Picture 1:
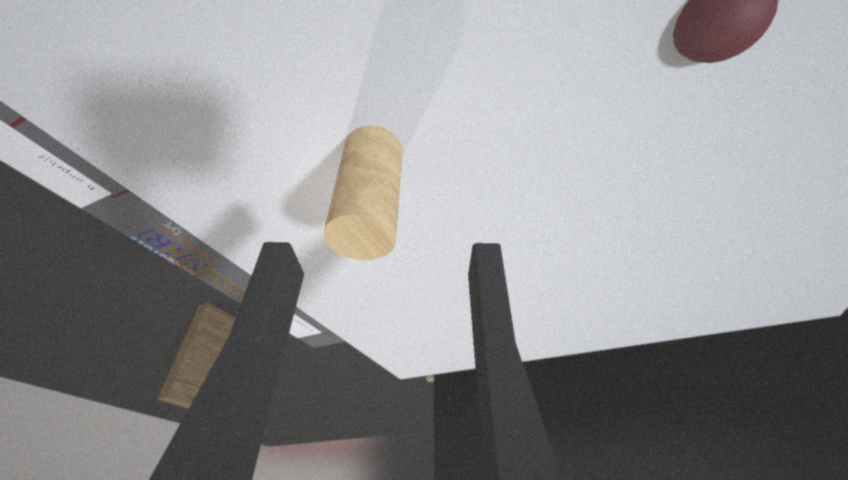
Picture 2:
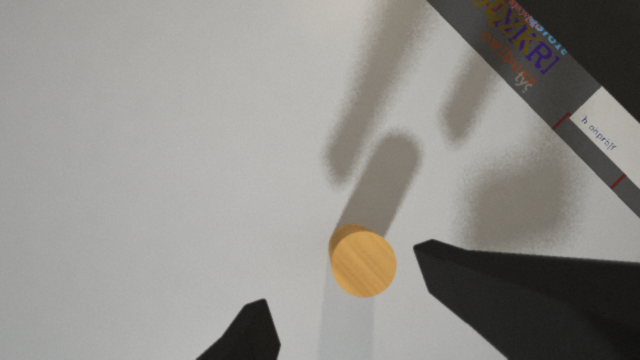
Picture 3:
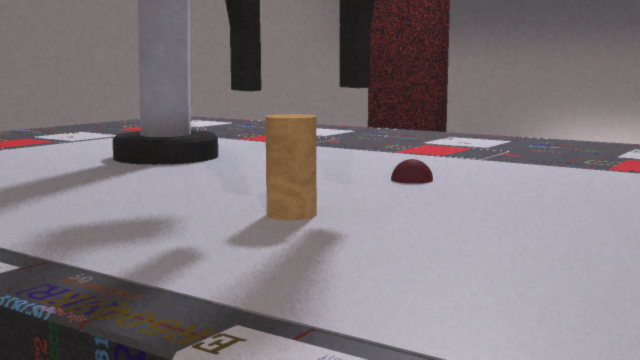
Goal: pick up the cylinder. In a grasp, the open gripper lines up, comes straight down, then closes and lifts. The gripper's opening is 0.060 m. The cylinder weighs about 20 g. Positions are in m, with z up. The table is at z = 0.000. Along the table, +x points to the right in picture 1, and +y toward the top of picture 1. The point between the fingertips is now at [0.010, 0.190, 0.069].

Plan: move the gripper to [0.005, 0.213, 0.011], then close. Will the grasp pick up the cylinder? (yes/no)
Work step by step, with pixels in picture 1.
Open fingertips: [304, 107] and [454, 107]
Their height above the table: 0.011 m
Way in: clear.
Between the pads: nothing. They close 0.007 m to the side of it.
Answer: no

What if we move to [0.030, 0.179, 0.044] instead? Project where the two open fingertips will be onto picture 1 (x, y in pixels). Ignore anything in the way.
[368, 225] and [512, 225]

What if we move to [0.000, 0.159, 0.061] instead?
[300, 284] and [439, 285]

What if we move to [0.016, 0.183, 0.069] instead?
[320, 270] and [484, 271]

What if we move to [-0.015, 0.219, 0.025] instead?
[238, 112] and [402, 112]

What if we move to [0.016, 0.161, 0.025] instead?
[346, 221] and [469, 222]

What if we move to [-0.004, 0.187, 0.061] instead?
[267, 245] and [429, 246]

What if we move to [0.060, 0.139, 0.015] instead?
[436, 234] and [545, 234]

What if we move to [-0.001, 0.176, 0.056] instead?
[288, 253] and [437, 253]
